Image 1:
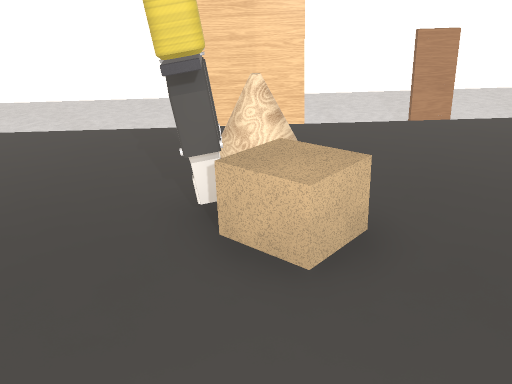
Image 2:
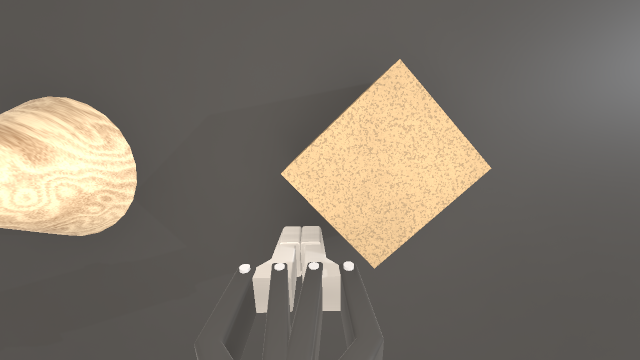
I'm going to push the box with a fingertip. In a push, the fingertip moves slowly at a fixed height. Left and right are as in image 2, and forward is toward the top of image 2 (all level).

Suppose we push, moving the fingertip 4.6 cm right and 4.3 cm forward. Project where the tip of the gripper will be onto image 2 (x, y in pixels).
(383, 170)

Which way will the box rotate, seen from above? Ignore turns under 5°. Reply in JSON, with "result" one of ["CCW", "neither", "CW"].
{"result": "CCW"}
